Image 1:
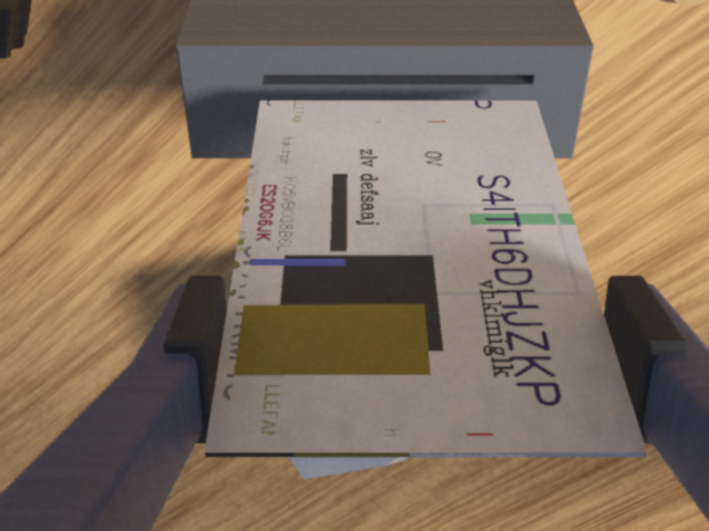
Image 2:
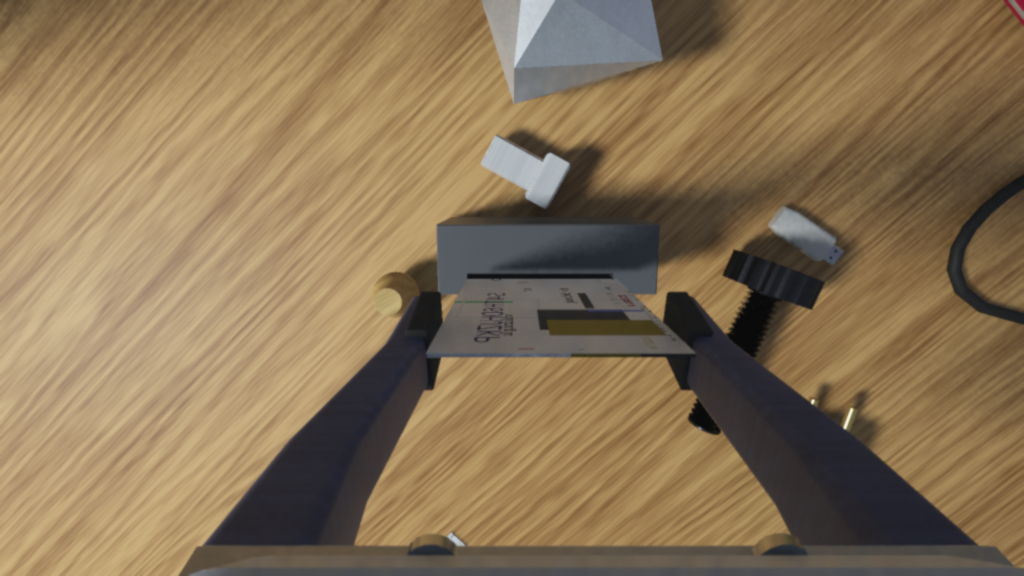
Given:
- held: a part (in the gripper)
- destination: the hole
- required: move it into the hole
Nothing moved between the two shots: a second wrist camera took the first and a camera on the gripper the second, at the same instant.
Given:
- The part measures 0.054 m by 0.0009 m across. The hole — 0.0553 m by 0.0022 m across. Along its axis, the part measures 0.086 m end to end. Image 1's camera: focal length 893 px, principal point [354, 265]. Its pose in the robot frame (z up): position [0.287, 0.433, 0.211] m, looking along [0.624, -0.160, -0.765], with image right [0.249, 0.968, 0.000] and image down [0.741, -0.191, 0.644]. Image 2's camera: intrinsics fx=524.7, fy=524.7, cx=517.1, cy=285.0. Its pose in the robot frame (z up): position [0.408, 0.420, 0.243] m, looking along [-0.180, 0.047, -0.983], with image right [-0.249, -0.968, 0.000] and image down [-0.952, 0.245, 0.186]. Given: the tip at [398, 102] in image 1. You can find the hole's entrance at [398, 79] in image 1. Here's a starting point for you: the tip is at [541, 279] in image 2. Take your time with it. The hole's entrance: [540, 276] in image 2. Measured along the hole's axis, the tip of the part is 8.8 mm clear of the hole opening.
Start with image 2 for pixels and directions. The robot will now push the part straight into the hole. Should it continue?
Yes. It's lined up and straight, so push it straight in.
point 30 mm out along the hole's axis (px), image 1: [404, 161]
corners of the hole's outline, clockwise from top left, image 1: [262, 74], [533, 74], [532, 84], [263, 84]
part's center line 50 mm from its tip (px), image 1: [410, 266]
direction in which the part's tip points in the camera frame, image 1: [0.00, -0.64, 0.77]
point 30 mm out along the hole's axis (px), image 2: [544, 292]
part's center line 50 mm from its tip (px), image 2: [550, 312]
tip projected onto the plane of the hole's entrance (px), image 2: [540, 275]
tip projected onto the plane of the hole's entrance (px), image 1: [396, 80]
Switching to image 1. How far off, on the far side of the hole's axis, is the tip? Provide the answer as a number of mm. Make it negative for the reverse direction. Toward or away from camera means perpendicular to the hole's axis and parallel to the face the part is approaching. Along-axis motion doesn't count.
0
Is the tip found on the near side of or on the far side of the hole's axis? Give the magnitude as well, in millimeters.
0 mm
